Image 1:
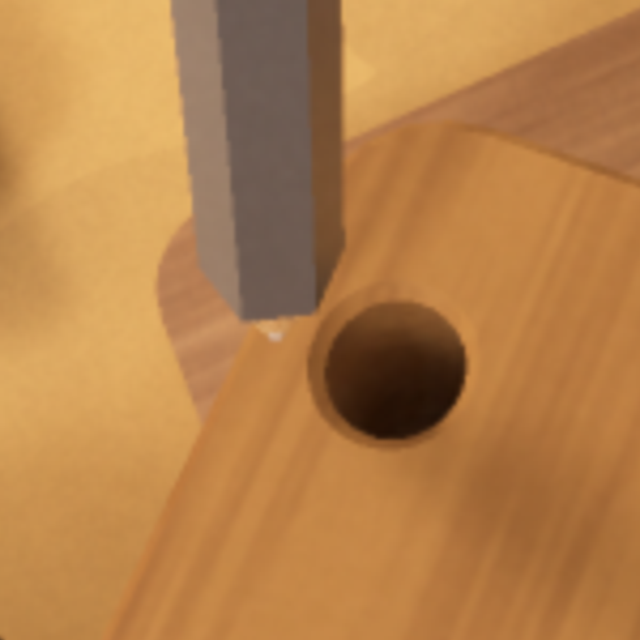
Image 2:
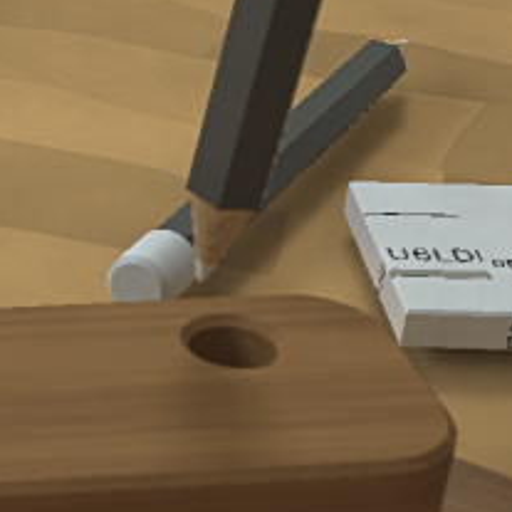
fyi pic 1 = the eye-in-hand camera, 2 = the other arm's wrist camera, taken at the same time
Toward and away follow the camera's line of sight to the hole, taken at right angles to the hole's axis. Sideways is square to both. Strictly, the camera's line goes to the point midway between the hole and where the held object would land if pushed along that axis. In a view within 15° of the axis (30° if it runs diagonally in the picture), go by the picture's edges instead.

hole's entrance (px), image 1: [393, 363]
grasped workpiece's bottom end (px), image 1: [276, 333]
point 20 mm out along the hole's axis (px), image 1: [349, 261]
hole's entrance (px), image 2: [234, 340]
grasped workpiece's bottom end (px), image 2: [201, 279]
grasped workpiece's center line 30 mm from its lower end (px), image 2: [255, 85]
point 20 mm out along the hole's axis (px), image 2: [254, 203]
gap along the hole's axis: 5 mm
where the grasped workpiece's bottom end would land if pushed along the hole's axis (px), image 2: [197, 310]
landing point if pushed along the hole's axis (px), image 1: [287, 356]
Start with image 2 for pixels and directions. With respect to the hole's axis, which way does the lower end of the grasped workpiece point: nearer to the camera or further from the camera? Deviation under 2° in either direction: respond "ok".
further
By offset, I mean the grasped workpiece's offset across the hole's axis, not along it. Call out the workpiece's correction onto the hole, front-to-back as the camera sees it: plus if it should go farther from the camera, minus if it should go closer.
-7 mm
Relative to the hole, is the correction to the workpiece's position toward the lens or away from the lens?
Toward the lens
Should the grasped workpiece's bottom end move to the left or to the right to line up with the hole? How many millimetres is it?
right, 5 mm
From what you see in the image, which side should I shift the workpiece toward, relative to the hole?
The right
